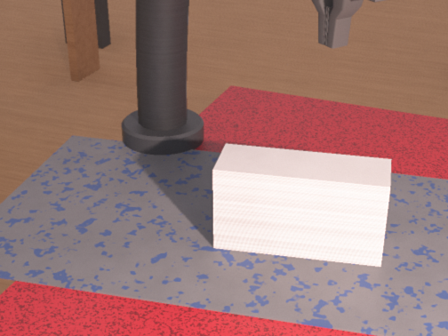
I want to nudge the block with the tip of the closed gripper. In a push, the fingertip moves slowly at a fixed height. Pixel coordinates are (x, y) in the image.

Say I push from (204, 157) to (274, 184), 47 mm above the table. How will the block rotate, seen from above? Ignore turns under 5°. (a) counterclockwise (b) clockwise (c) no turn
a
